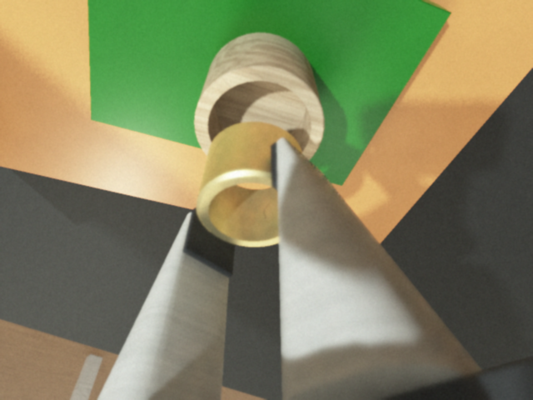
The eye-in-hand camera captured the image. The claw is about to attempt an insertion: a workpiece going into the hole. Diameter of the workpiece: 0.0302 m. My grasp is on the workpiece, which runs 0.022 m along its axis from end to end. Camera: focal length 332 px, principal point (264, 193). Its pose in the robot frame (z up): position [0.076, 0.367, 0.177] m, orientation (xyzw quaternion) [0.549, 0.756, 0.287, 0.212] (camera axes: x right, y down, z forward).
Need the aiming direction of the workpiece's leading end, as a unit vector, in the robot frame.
[-0.05, 0.00, -1.00]

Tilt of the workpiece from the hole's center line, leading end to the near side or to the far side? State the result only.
Near side

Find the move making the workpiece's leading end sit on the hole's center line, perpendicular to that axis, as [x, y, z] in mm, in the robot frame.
[-3.7, 0.0, 0.0]

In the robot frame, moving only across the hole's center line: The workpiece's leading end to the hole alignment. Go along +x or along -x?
-x

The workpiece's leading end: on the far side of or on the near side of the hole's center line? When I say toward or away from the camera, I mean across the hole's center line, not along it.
Far side

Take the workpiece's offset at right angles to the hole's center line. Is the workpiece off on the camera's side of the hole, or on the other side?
the other side

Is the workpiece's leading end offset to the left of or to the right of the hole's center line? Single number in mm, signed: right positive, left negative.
-1

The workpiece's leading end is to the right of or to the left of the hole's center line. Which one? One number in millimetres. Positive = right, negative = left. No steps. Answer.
-1

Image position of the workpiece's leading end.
(255, 162)

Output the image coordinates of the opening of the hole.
(259, 130)

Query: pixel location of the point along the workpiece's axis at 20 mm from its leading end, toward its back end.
(252, 209)

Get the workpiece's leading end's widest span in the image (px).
96 px

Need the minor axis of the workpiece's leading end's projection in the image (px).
74 px

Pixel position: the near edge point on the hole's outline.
(261, 80)

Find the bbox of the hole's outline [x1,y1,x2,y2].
[207, 80, 311, 171]

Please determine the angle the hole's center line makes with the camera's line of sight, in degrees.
31 deg

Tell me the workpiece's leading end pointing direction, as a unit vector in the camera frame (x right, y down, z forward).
[0.02, -0.70, 0.71]

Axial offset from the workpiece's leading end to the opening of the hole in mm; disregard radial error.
13 mm

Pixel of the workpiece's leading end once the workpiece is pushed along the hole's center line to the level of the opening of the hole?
(256, 139)

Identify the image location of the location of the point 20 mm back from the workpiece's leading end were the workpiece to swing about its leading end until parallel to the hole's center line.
(253, 206)

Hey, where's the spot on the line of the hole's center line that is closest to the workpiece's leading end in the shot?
(258, 153)
